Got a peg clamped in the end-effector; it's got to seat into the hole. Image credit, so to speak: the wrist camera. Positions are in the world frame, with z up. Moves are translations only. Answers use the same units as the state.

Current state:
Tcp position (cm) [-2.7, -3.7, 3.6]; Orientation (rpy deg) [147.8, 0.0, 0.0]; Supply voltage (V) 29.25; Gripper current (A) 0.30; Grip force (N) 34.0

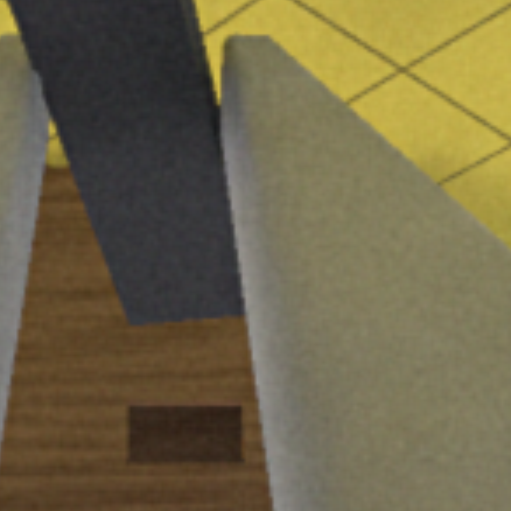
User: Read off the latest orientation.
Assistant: [147.8, 0.0, 0.0]
